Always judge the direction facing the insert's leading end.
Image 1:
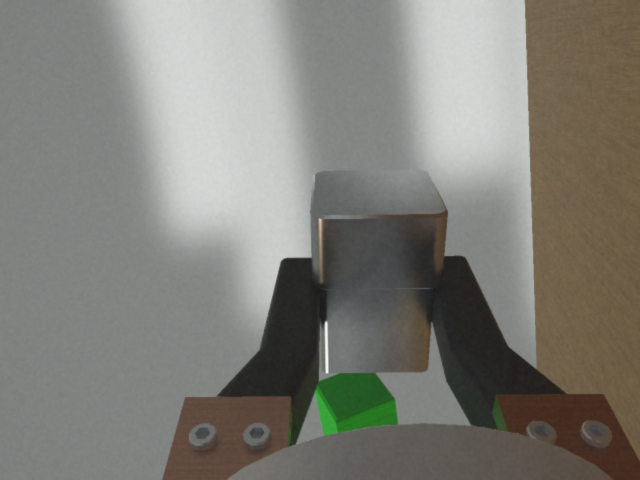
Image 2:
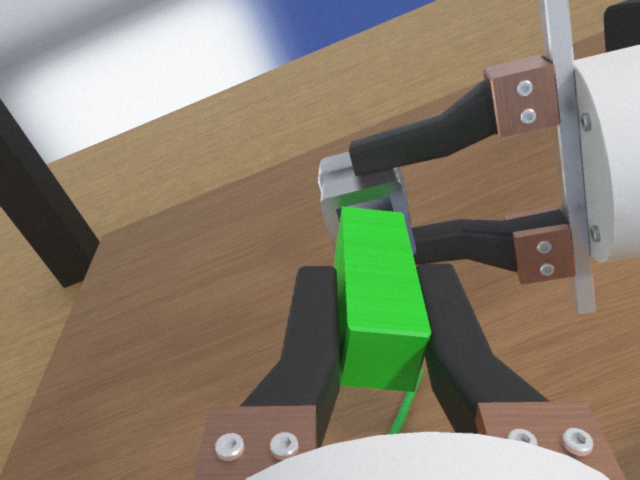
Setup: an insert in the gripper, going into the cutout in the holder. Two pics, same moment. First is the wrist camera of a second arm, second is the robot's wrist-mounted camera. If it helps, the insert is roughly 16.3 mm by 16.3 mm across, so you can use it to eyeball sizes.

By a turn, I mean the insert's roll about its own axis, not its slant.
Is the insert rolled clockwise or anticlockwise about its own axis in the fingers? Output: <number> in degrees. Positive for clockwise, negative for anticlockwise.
-8.1
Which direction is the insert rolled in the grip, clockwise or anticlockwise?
Anticlockwise
